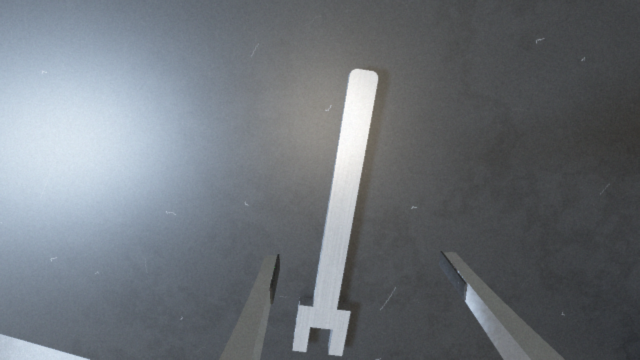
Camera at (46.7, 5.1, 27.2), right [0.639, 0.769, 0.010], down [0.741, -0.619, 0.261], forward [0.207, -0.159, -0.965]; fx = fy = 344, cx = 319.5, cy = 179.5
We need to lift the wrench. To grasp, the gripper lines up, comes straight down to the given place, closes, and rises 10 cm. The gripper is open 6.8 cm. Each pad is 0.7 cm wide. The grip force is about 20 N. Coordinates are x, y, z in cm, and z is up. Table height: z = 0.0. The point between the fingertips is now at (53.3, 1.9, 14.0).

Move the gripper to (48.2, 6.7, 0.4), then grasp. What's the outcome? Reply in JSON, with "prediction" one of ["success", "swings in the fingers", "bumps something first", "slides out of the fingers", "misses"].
{"prediction": "swings in the fingers"}
